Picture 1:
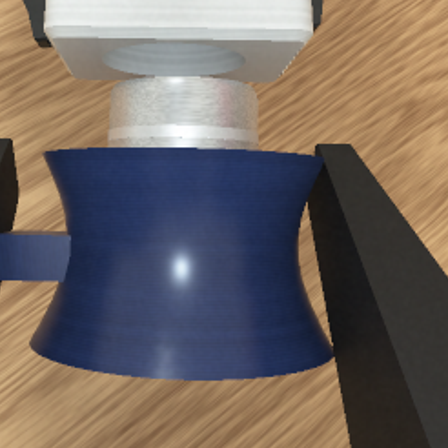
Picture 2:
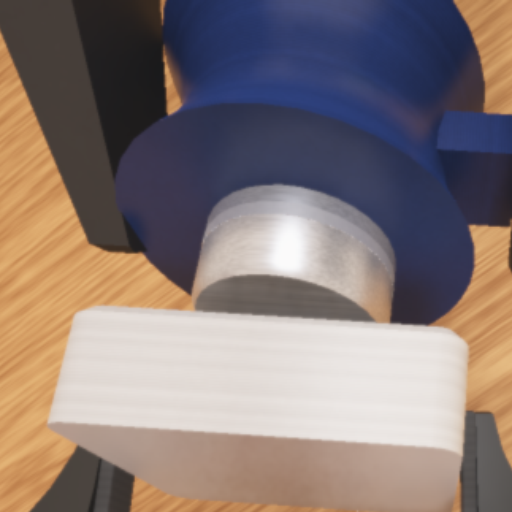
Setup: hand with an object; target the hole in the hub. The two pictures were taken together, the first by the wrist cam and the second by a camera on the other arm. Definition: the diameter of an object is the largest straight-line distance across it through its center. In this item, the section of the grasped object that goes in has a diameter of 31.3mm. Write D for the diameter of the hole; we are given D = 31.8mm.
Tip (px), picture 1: (183, 88)
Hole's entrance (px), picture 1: (173, 61)
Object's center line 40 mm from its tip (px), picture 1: (181, 289)
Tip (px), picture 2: (291, 330)
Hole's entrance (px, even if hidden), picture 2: (302, 375)
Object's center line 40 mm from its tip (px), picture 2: (322, 136)
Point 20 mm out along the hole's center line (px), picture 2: (317, 268)
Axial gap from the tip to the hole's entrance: 6.5 mm
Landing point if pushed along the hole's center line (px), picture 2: (286, 367)
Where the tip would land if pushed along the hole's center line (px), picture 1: (183, 58)
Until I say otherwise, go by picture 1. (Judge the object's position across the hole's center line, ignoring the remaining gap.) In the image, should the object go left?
Yes
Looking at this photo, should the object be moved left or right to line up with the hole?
It should be moved left.
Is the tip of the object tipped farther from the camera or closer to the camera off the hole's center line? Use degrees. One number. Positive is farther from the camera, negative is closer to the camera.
-2
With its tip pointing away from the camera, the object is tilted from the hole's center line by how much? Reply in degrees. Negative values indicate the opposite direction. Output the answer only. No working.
-2
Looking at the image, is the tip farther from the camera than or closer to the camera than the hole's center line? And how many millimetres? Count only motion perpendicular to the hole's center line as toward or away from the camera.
Closer, 2.7 mm
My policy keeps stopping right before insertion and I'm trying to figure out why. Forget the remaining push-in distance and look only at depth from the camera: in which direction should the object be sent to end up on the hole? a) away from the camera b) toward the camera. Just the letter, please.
a
